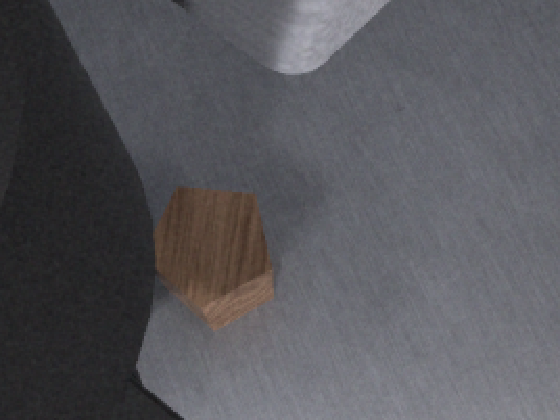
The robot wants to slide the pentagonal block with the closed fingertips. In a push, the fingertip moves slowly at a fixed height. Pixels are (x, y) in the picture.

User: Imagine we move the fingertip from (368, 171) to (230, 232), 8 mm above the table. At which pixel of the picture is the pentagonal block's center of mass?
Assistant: (216, 260)

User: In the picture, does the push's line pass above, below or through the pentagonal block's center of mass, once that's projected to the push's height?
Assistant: Above it

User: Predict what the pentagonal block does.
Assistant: It slides, and turns counterclockwise by about 30° (seen from above).
